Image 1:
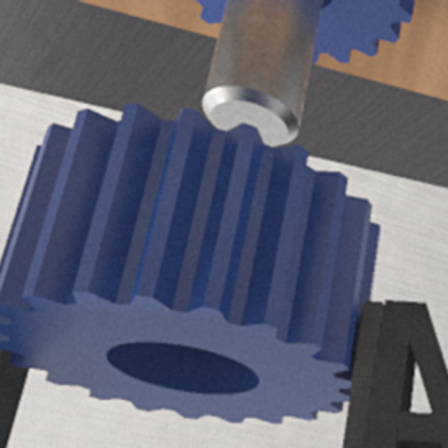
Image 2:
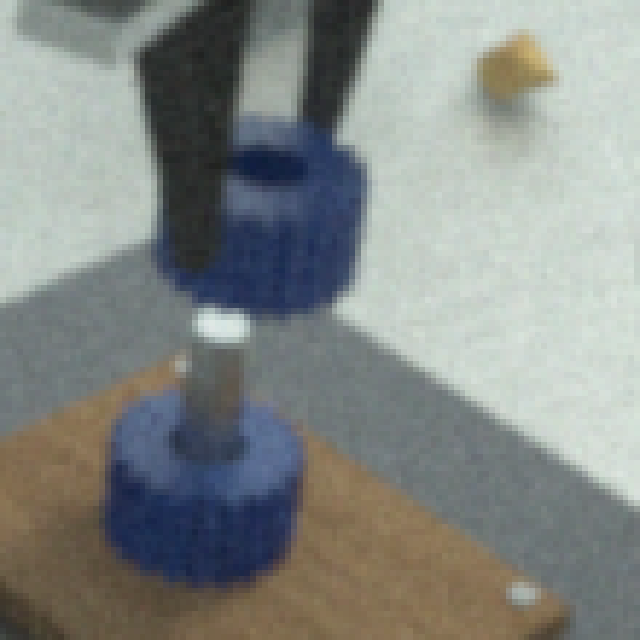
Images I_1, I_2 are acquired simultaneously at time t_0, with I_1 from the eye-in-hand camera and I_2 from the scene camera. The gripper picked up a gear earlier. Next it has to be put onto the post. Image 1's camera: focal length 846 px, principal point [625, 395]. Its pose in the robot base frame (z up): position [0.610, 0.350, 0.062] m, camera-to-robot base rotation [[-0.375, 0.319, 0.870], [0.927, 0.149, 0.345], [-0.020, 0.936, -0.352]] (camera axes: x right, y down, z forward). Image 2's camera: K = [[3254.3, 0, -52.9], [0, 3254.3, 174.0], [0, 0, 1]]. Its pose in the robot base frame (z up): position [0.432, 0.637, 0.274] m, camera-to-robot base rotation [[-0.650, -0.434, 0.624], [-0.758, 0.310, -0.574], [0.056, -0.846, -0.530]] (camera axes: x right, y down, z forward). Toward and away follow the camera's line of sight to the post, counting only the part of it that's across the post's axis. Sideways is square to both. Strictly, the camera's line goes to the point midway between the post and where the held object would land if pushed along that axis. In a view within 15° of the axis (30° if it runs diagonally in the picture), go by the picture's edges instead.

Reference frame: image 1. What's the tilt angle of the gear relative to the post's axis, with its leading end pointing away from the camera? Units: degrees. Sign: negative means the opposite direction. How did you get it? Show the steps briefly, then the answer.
Leading end at [220, 208]
10 mm back along its center line: [199, 303]
If it were straight, that would be at [199, 303]
The difference has a component of 0.0 px farther from the camera
At about 4.34 px/mm, that's 0.0 / 4.34 = 0.0 mm
Its tail end leans asin(0.0 / 10) = 0° that way
Final answer: 0
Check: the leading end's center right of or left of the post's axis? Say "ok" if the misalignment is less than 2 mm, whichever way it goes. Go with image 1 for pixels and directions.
ok
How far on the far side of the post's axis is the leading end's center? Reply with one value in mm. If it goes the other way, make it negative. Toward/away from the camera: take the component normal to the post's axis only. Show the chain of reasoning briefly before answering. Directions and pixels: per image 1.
Image 1: leading end at [220, 208], post at [250, 124]
Image 2: leading end at [253, 264], post at [221, 325]
Let g be the gap along the axis, d the offset away from image 1's camera, and s the offset to the right in image 1
s ≈ -1.0 mm
In image 1 it looks 8.3 mm out along the axis: 0.83 g + 0.56 d = 8.3
In image 2 it looks 3.5 mm across the axis (right is positive): -0.66 d - 0.75 s = 3.5
Solving: g = 12.8 mm, d = -4.2 mm
Final answer: -4.2
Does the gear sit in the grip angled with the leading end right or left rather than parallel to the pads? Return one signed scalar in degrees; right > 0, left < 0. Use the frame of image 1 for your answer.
0
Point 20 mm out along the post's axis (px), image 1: [213, 295]
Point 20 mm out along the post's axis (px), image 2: [235, 210]
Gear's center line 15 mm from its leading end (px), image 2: [265, 175]
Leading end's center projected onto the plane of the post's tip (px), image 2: [244, 337]
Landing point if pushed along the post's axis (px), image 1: [244, 98]
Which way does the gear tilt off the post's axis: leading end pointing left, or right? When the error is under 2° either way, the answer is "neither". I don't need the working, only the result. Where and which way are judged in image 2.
neither
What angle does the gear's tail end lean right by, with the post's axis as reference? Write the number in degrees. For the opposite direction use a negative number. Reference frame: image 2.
0
